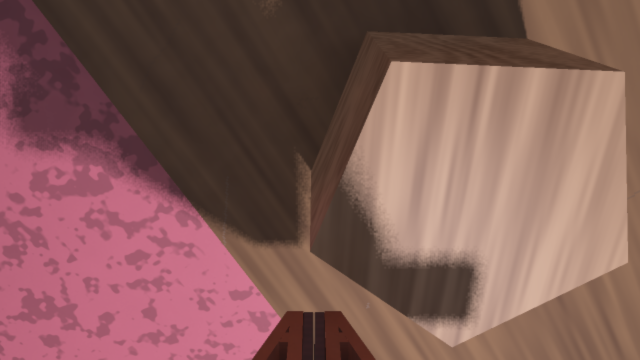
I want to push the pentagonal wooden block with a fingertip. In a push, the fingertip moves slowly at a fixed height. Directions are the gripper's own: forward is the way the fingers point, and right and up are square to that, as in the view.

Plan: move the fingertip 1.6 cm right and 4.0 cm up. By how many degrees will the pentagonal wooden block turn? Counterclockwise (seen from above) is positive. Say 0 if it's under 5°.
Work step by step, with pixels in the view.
The push goes from (313, 336) to (388, 188).
In the view, it goes mostly up.
The center of mass is at (451, 169). Projected to the push's height, it's at (462, 185).
The push's line passes left of the center of mass.
Pushing up, left of the center of mass, turns it clockwise.
Answer: -23

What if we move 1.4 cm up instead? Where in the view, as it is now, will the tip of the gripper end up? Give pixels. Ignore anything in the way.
(314, 288)

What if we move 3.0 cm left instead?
(191, 336)
